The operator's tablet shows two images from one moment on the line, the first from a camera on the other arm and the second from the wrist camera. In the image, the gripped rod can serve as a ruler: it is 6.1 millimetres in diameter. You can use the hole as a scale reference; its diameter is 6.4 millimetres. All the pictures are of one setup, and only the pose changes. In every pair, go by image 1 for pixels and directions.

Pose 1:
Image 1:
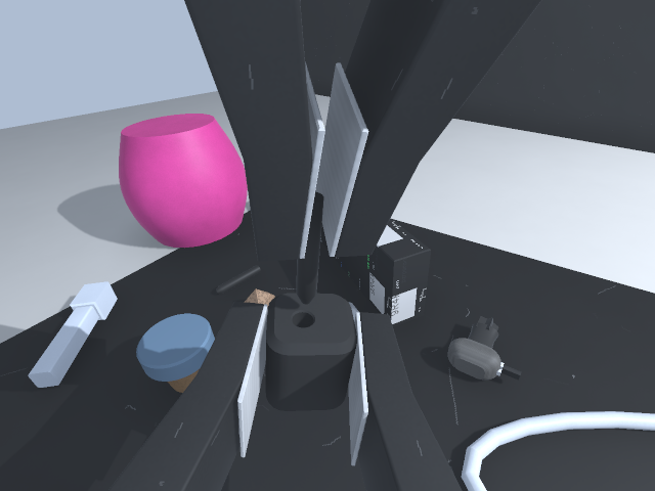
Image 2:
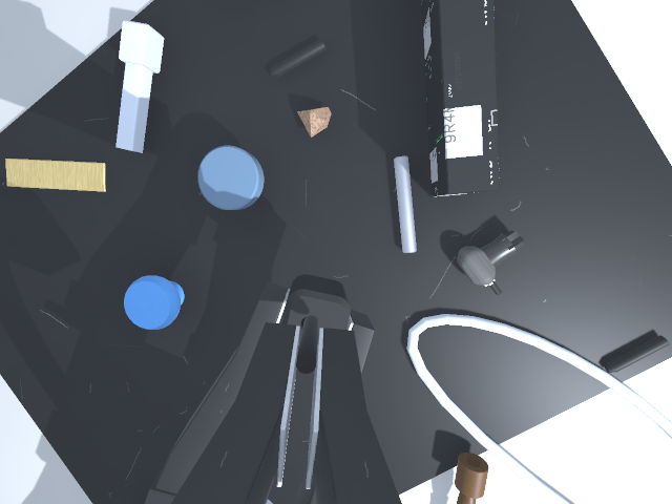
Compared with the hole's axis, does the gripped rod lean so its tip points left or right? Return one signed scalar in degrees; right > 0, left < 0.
+1
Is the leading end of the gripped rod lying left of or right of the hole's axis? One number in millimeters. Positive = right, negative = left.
+0.4
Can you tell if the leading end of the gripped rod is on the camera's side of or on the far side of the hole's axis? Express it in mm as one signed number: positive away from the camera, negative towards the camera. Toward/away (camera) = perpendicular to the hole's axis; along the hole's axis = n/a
+3.9
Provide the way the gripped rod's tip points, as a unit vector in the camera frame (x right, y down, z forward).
[-0.07, 0.81, 0.58]
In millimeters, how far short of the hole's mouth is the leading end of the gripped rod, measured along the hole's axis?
3.7 mm

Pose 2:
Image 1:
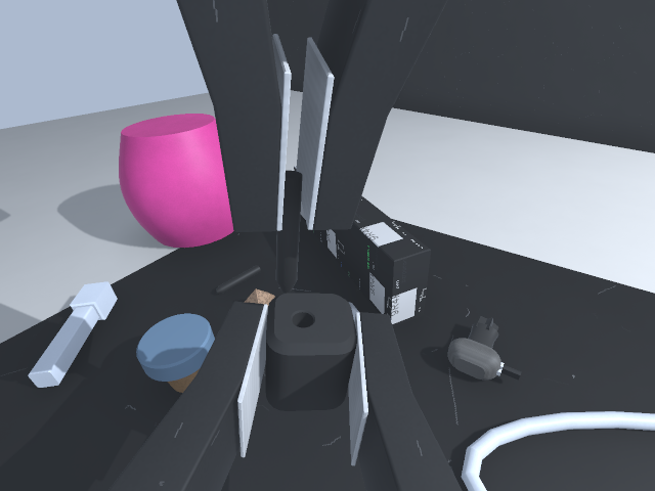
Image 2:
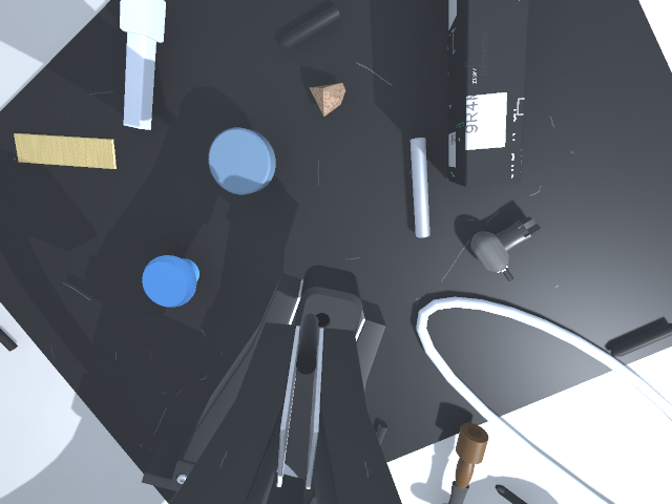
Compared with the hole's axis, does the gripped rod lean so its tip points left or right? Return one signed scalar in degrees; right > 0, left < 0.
+1
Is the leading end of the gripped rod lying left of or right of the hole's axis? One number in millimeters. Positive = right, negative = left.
-5.4
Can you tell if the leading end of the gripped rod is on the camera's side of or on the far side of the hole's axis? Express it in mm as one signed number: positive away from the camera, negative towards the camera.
+4.1
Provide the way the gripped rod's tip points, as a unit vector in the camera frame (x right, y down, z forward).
[-0.08, 0.87, 0.48]
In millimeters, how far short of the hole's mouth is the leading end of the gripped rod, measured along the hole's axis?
7.4 mm

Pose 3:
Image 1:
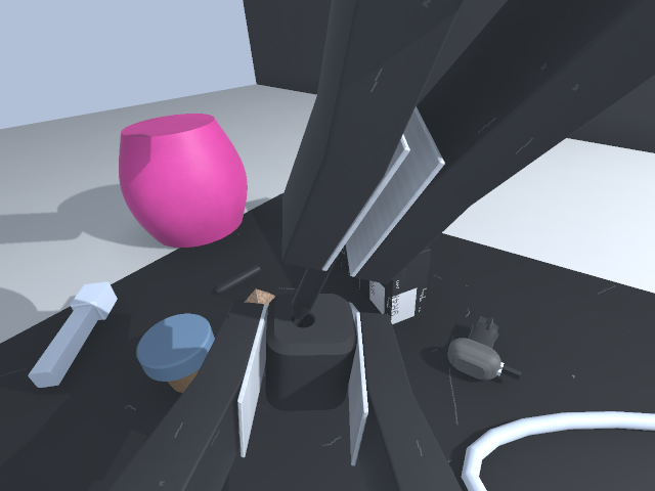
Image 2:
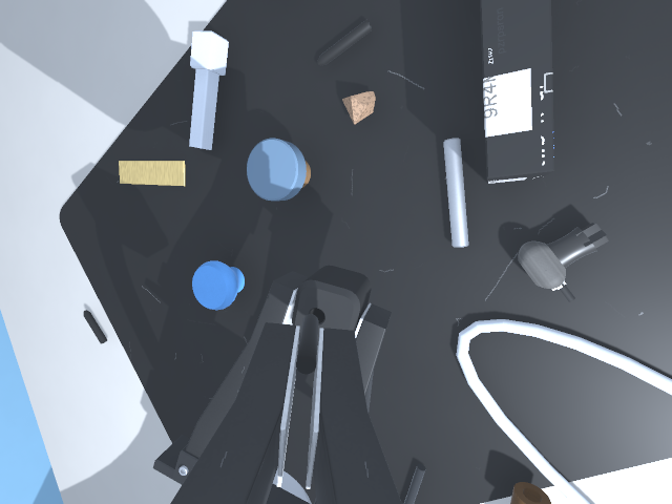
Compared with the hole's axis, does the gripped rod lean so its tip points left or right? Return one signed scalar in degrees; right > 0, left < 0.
-16
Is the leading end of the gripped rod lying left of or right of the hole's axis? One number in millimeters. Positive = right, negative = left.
-1.7
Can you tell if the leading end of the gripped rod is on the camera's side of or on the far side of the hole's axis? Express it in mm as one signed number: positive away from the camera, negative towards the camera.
-0.5
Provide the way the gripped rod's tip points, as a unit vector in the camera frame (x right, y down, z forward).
[-0.37, 0.80, 0.47]
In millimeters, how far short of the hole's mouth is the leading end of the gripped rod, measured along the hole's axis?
1.7 mm

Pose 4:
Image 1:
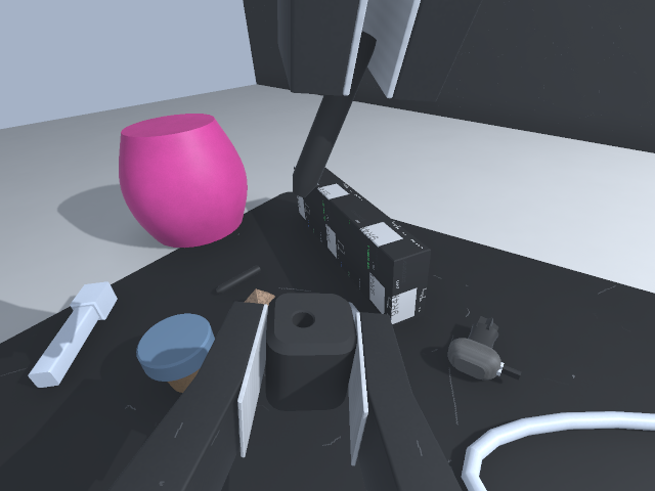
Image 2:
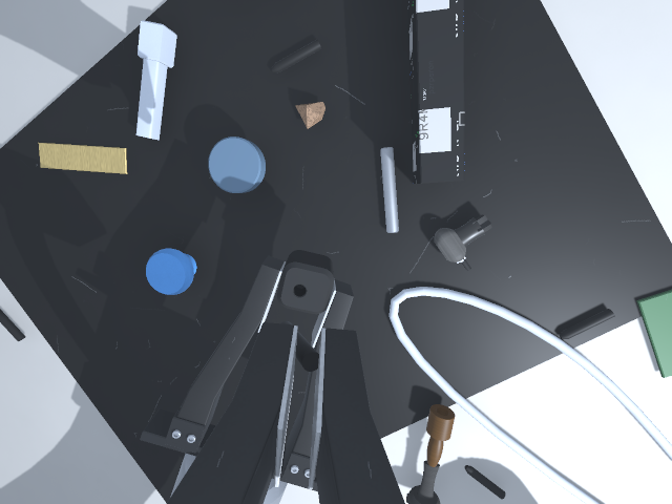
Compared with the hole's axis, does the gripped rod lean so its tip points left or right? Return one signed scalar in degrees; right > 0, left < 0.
-18
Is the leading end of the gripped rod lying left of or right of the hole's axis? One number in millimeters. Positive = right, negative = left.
-3.3
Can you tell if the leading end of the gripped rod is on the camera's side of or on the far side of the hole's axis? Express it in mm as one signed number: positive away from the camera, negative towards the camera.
-0.9
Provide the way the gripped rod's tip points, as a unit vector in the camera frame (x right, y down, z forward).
[-0.40, 0.86, 0.31]
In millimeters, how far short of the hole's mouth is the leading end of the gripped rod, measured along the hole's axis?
40.5 mm

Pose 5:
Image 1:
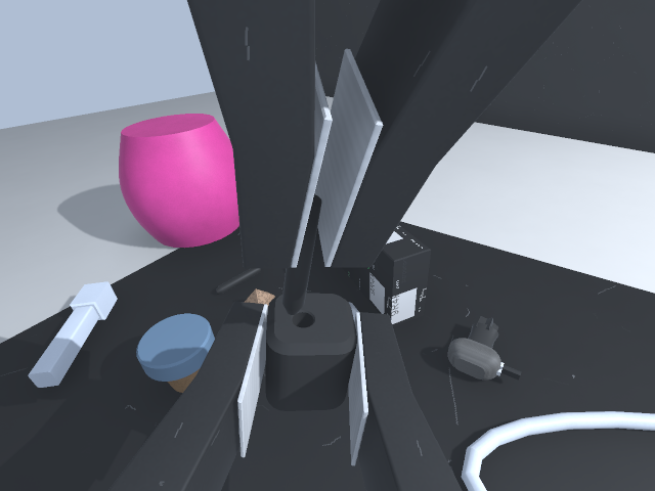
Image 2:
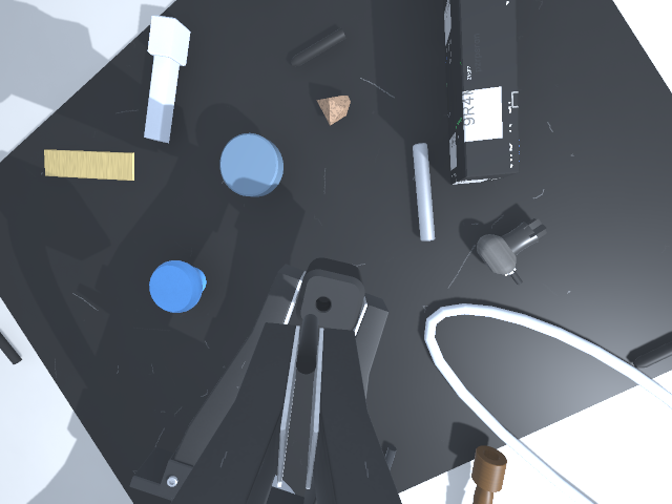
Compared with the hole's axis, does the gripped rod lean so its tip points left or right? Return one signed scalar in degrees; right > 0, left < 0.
-3
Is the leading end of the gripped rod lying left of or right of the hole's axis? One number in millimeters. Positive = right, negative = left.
-3.3
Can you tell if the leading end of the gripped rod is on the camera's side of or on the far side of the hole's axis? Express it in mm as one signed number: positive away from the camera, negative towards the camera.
-4.3
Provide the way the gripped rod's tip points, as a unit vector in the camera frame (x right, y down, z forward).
[-0.16, 0.80, 0.58]
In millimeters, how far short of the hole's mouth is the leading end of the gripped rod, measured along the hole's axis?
7.0 mm
